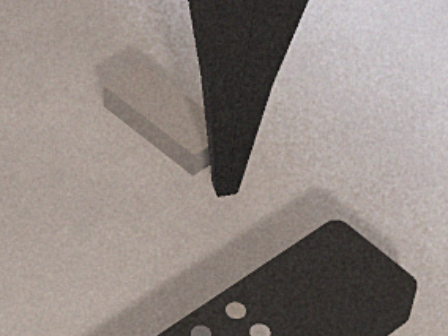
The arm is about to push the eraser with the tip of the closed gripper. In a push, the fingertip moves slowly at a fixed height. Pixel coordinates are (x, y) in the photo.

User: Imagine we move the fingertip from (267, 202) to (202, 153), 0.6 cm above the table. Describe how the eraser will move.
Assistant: It slides along with almost no turn.
